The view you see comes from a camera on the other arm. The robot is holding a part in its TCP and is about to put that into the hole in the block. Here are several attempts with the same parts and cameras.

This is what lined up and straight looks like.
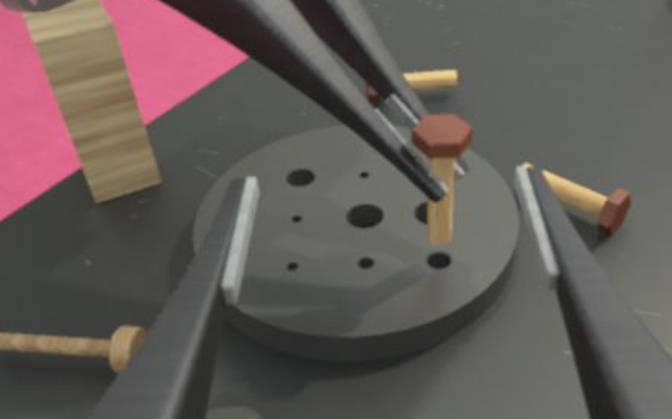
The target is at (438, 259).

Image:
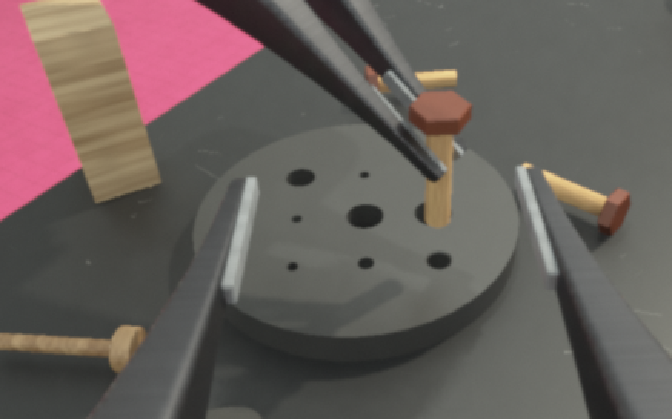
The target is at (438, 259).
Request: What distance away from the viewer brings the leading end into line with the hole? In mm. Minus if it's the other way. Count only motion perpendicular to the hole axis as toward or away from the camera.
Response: 1

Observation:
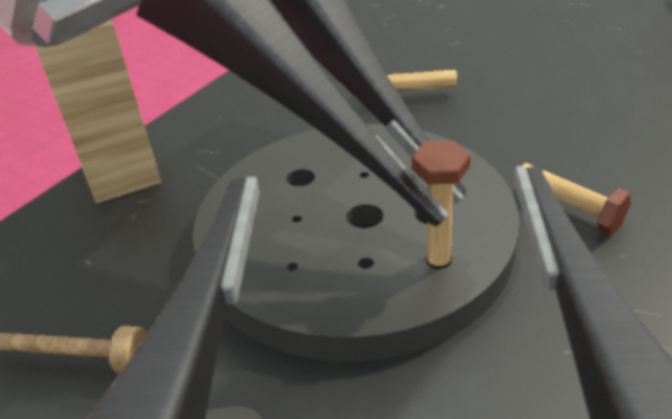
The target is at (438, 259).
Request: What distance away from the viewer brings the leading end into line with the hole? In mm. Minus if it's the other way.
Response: 0

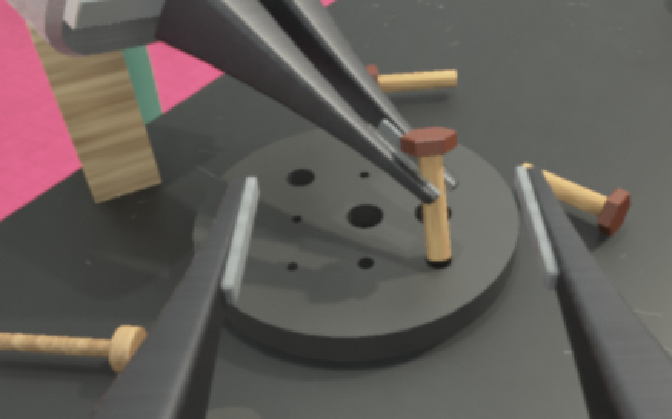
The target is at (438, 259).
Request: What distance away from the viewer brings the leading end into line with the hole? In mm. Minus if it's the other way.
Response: 0

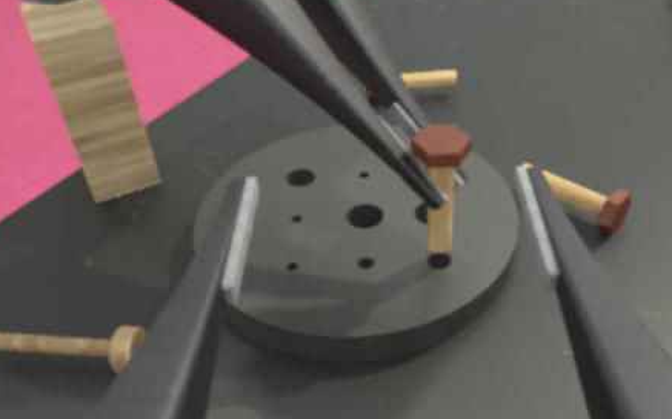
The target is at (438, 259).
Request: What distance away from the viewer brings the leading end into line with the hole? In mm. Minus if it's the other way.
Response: 0

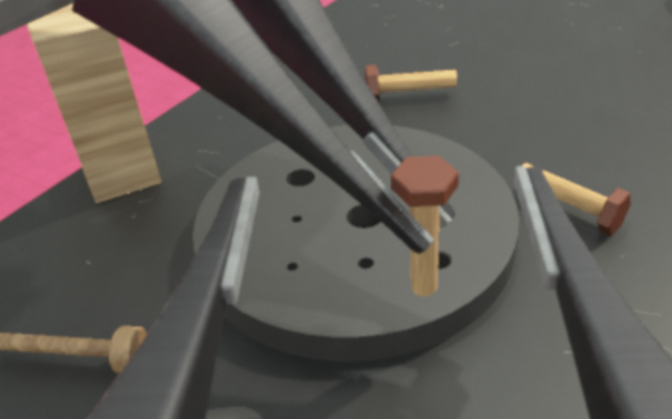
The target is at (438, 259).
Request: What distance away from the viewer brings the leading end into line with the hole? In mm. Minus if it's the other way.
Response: 27

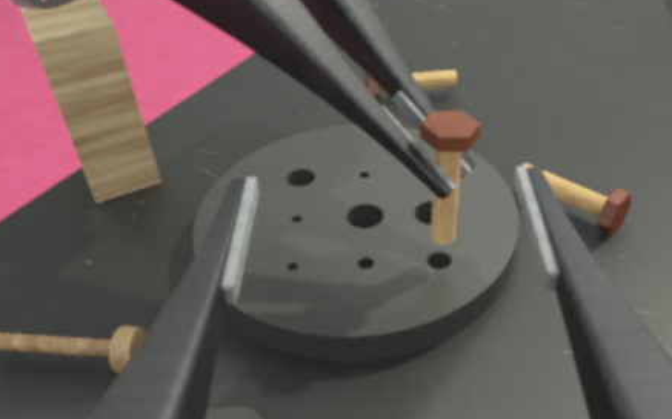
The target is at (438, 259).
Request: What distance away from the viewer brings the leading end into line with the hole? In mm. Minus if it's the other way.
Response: 1

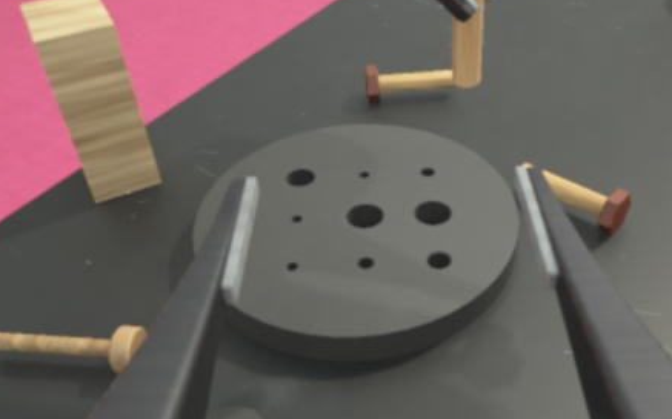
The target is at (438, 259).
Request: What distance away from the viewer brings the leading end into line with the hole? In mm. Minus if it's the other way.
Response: -4
